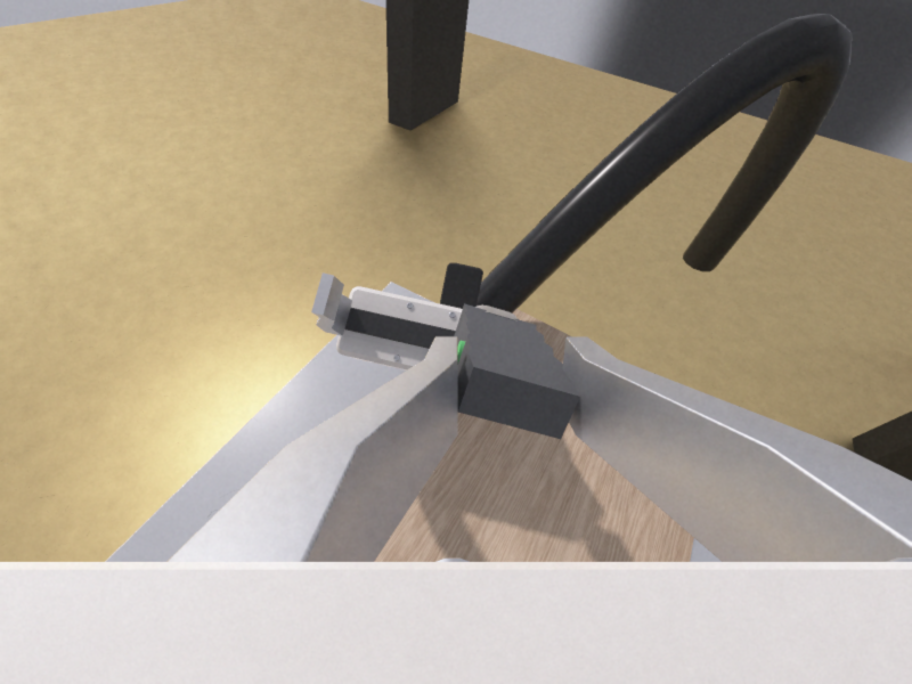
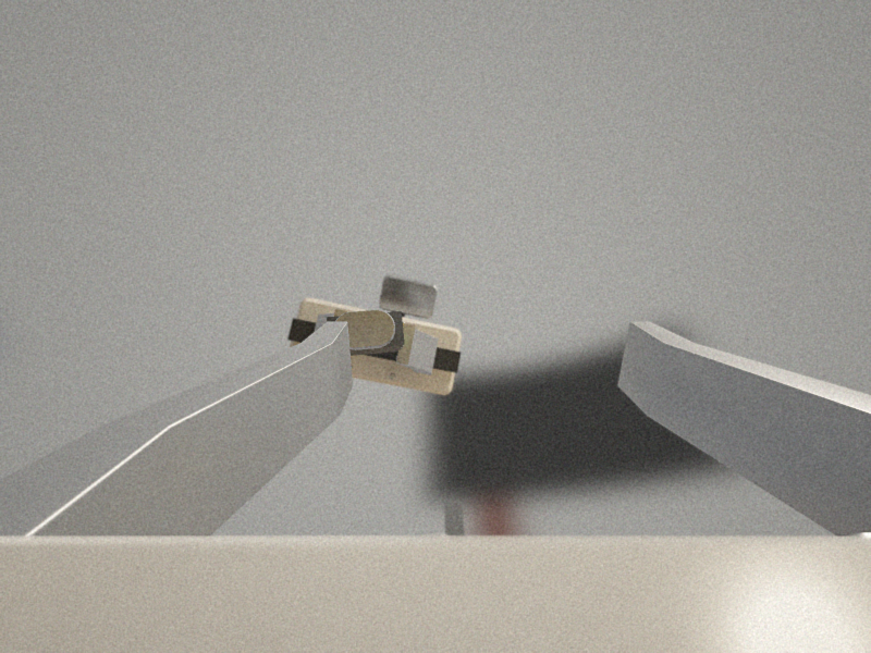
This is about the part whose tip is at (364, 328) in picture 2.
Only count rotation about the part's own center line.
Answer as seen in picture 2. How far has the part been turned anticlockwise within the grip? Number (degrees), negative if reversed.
+17

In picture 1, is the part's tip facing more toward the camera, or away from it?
away

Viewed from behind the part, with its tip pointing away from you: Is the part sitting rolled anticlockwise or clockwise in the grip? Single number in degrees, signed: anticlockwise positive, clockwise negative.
-17
